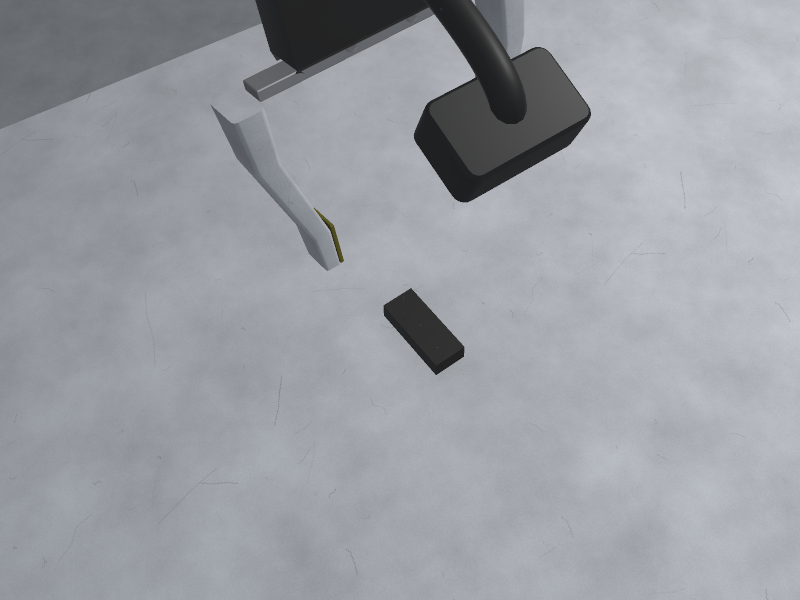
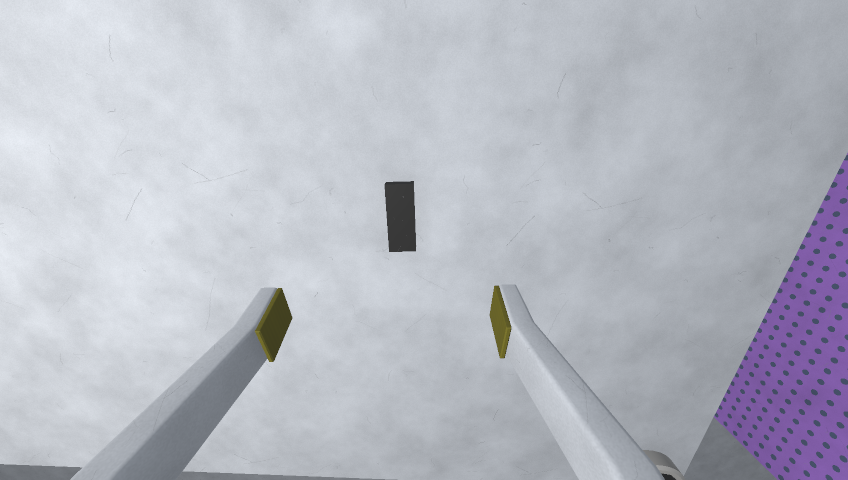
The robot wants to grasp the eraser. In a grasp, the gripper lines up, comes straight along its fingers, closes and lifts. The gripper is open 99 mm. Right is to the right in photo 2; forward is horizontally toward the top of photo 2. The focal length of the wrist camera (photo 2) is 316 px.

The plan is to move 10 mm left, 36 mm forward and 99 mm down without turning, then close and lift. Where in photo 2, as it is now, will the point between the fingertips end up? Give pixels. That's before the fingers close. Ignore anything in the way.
(386, 189)

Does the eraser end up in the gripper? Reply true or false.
false

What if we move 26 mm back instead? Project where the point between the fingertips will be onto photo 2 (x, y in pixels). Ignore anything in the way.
(391, 346)

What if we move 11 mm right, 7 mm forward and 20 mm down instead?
(413, 270)

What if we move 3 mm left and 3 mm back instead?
(385, 307)

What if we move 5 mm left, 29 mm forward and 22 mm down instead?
(381, 231)

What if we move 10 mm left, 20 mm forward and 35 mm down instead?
(377, 238)

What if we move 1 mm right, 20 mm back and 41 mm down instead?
(399, 295)

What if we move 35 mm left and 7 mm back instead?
(318, 313)

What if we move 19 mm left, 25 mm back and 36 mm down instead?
(366, 305)
